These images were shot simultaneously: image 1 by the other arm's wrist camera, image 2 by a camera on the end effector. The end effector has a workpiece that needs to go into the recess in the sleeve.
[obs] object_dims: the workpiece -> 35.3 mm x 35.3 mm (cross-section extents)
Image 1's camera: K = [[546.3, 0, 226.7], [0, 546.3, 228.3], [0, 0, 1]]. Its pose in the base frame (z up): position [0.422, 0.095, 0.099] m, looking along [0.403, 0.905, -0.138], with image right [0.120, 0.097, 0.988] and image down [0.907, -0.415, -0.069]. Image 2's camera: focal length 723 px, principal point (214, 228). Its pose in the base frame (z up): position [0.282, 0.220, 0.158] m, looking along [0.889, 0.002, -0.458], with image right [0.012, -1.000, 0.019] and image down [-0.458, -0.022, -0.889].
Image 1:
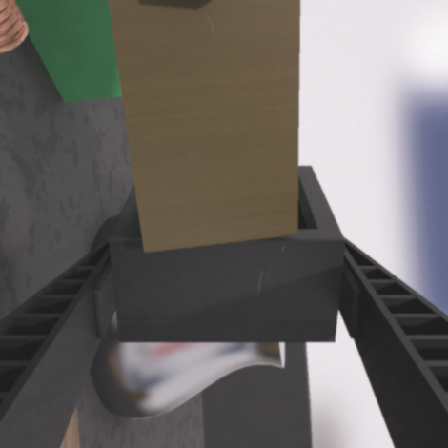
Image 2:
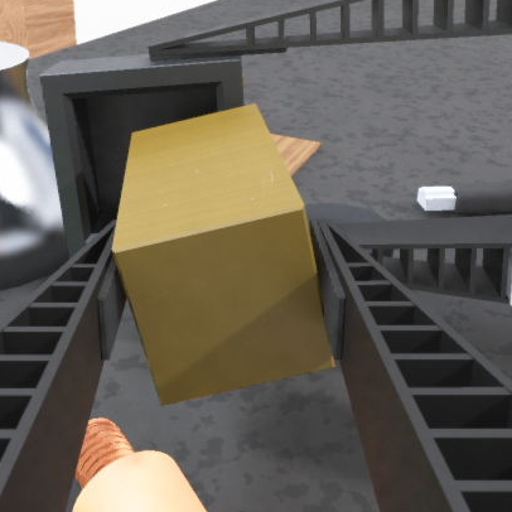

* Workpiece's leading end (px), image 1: (212, 211)
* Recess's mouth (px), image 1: (227, 196)
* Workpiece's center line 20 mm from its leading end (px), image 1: (207, 136)
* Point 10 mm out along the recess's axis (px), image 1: (227, 162)
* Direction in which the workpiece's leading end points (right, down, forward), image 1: [0.05, 0.88, 0.47]
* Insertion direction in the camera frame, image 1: [0.00, 0.91, 0.42]
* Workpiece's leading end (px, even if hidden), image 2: (207, 175)
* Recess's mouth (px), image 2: (150, 165)
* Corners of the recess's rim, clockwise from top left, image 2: (70, 100), (215, 88), (226, 226), (90, 236)
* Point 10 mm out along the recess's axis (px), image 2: (147, 174)
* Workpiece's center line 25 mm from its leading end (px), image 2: (212, 207)
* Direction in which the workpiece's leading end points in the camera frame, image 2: [-0.06, -0.39, 0.92]
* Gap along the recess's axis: 2.1 mm
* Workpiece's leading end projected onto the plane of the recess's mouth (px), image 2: (207, 173)
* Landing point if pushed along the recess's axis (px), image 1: (212, 219)
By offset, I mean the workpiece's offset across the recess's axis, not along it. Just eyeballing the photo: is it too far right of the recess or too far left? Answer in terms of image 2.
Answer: It's too far right.
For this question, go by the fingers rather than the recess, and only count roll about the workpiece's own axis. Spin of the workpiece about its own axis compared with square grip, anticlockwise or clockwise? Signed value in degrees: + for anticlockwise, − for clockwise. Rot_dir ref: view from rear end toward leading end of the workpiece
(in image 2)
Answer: +12
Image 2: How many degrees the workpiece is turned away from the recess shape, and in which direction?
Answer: 8° counterclockwise
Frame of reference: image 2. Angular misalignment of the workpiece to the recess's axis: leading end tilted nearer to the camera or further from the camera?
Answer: Nearer
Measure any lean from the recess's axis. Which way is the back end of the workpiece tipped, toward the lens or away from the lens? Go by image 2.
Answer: Away from the lens
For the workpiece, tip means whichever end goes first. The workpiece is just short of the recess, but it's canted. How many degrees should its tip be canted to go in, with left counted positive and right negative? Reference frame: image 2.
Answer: -4°
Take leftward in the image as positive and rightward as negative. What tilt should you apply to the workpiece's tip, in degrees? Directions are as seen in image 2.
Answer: -4°
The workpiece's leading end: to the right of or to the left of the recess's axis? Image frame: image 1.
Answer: Left
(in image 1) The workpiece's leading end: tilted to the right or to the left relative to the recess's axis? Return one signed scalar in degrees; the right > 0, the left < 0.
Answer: +3
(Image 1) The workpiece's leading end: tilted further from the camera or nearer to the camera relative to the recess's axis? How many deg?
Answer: 4° further
